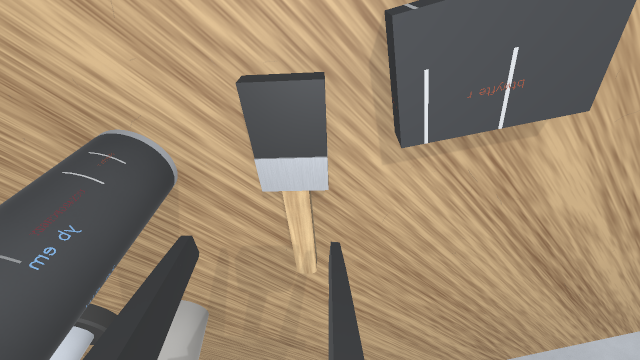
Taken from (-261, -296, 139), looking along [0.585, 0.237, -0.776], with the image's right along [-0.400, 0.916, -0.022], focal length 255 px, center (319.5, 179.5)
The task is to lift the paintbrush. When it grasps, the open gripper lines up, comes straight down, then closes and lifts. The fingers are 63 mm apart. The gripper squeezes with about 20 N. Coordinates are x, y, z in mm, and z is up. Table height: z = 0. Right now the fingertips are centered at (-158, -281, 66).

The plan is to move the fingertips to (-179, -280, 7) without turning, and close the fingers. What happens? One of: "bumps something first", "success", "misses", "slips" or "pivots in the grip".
success

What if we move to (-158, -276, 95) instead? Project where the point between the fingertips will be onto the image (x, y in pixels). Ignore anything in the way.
(262, 313)

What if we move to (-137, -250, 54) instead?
(310, 262)
